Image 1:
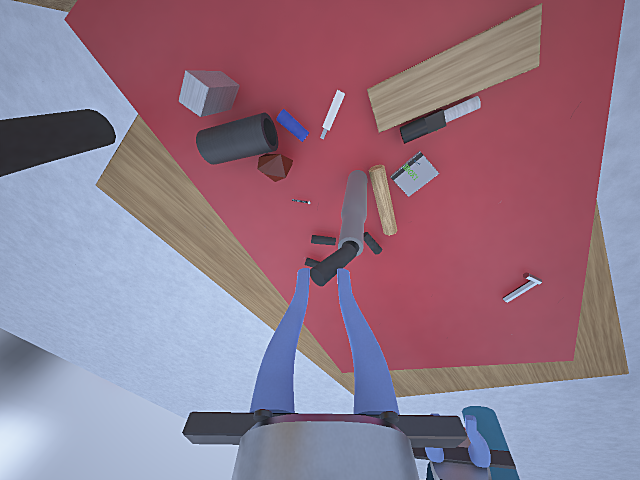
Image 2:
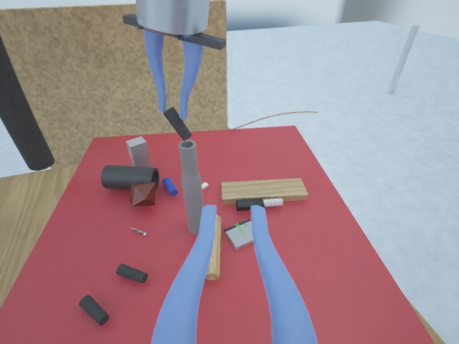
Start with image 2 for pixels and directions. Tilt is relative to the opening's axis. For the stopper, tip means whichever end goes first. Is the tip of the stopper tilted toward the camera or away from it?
toward
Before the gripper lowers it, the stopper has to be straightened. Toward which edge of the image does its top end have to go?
Right
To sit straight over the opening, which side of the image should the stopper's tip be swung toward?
Left
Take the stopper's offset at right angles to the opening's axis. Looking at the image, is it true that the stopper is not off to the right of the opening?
No
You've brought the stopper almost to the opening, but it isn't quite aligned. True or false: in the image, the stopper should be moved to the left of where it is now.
True
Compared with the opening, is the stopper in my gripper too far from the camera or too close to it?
It's too far from the camera.
